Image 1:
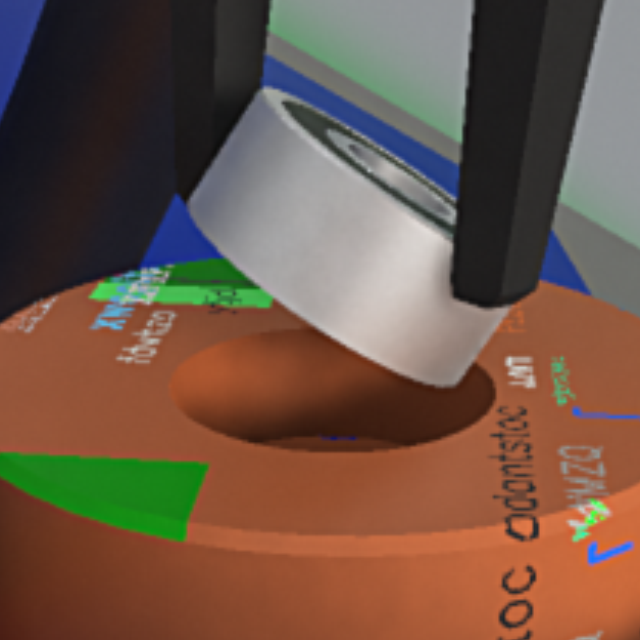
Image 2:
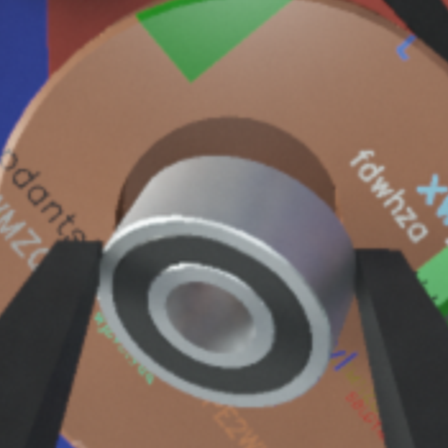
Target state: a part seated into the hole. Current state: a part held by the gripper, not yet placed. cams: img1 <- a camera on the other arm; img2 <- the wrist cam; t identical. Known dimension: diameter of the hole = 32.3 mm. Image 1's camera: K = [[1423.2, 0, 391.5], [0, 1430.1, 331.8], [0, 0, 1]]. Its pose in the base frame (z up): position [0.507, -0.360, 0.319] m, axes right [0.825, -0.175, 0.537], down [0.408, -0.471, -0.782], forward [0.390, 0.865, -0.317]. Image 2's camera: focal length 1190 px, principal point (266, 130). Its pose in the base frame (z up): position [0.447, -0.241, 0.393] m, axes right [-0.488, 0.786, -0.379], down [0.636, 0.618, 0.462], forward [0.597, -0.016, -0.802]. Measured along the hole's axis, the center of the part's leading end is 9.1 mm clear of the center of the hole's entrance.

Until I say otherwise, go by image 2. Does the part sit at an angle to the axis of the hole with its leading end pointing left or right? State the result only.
right
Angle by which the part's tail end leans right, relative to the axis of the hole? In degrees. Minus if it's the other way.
-20
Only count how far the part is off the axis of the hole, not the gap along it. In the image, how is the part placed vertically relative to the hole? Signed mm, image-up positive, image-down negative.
-1 mm
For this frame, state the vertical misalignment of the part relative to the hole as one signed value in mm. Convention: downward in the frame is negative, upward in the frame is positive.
-1 mm
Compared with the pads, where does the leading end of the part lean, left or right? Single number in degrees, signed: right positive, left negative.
+19
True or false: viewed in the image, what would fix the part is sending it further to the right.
False
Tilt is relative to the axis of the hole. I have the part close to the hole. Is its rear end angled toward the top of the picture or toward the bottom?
Bottom
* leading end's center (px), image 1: (326, 289)
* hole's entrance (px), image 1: (333, 383)
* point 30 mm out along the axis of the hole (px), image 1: (340, 79)
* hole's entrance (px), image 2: (229, 229)
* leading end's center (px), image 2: (244, 252)
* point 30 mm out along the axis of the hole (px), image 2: (226, 294)
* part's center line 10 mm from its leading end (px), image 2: (218, 302)
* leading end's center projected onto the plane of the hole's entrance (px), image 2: (244, 235)
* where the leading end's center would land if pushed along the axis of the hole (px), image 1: (324, 375)
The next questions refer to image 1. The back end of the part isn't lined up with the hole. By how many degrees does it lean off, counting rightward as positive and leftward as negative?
+32°
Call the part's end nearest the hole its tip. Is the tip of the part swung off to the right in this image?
No.
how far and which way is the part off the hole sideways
1 mm left
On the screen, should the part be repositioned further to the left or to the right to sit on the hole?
It should be repositioned further to the right.
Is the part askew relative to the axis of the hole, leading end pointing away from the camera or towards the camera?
towards
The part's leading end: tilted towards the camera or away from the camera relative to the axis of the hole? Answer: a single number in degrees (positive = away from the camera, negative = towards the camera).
-5
